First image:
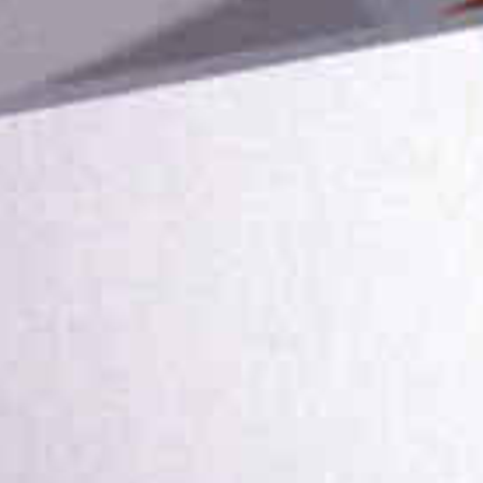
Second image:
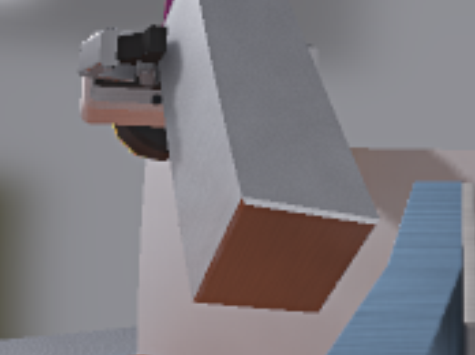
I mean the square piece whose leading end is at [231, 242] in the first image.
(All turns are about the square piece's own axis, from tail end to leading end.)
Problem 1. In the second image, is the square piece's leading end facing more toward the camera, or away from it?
Toward
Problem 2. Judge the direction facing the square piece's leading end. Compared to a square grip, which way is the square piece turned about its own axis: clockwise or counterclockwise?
Clockwise
